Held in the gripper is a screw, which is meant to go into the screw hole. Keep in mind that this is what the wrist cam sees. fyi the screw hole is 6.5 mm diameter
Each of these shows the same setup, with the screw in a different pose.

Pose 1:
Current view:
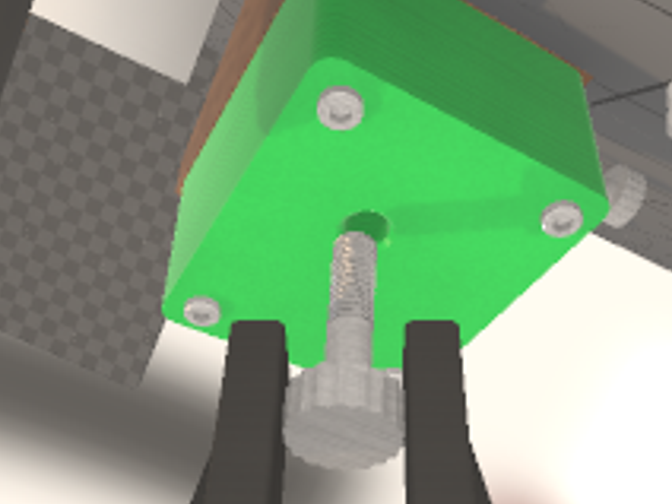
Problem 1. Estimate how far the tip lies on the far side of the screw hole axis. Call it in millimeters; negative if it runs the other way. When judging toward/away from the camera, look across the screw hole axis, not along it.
-1.6

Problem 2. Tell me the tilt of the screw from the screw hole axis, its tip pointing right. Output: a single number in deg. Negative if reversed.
2
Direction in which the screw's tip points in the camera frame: [0.04, -0.83, 0.56]
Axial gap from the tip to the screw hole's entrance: 4.2 mm

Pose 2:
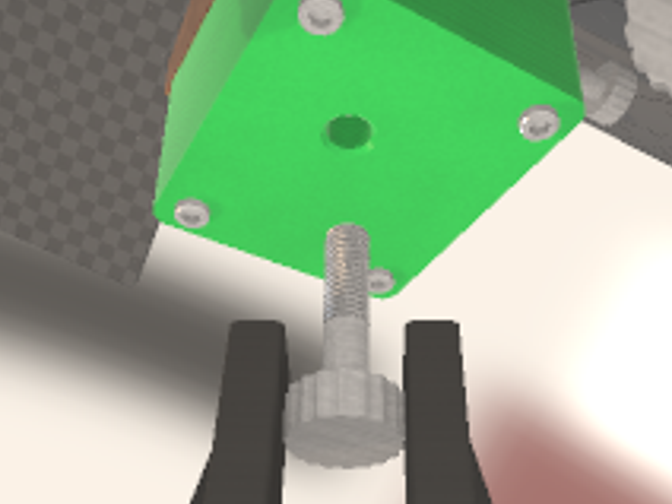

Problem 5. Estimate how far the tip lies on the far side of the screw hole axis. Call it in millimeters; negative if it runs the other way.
-0.1

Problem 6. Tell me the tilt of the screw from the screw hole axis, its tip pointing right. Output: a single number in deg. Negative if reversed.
0
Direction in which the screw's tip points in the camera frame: [0.00, -0.88, 0.48]
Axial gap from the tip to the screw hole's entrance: 18.3 mm

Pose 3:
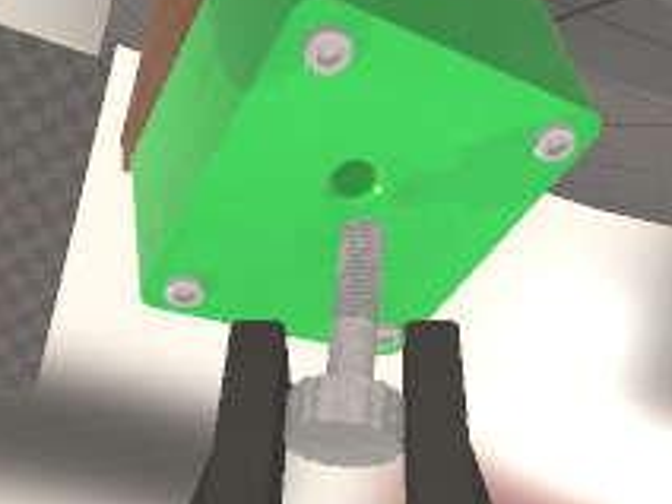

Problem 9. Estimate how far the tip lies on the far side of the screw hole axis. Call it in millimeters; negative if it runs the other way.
3.6

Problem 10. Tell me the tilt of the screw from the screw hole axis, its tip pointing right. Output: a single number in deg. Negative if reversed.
16
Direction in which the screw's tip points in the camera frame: [0.08, -0.90, 0.42]
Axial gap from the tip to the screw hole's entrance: 5.2 mm

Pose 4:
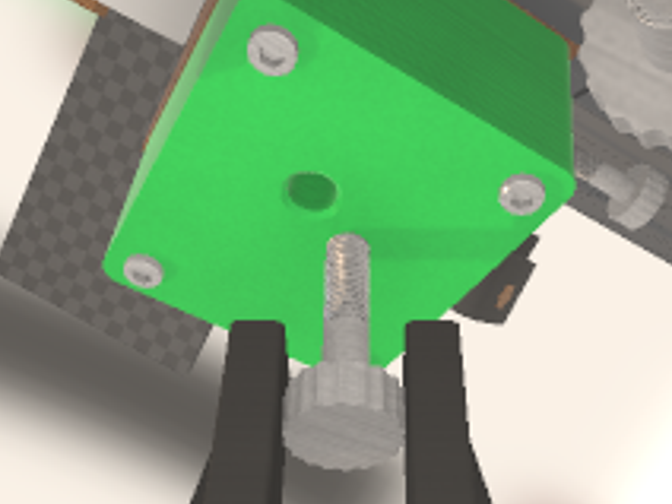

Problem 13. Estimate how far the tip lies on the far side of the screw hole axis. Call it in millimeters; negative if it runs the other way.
7.1

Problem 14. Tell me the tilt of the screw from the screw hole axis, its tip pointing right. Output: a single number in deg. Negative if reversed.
-6
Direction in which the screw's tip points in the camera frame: [0.00, -0.82, 0.57]
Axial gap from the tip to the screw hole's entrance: 0.7 mm

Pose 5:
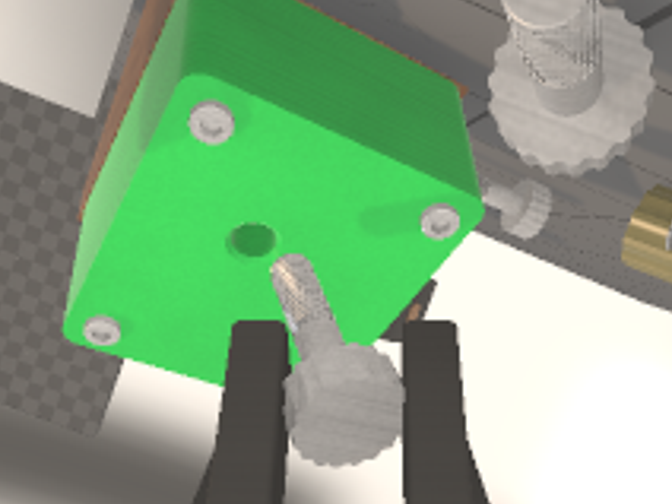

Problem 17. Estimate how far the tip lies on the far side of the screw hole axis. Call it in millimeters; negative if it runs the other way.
-2.1

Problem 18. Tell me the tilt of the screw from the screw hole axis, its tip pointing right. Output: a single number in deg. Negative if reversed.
-12
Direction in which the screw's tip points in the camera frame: [-0.29, -0.67, 0.68]
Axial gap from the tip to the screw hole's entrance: 7.3 mm
